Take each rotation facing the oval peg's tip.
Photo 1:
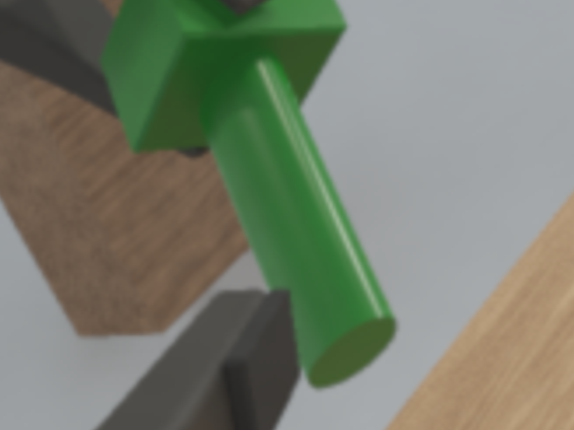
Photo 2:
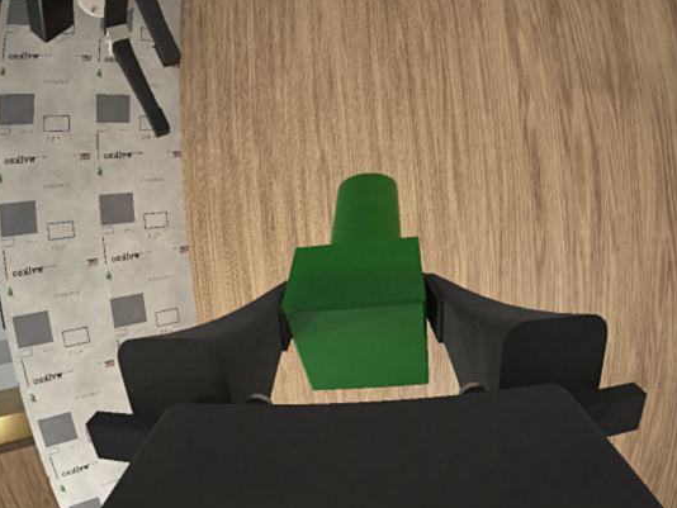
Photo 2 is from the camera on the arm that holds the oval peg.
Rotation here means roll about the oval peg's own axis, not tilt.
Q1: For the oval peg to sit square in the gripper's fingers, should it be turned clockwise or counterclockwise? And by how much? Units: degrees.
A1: Counterclockwise, 6°
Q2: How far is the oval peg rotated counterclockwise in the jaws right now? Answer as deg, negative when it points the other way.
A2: -6
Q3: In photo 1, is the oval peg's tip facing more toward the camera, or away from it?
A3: Toward
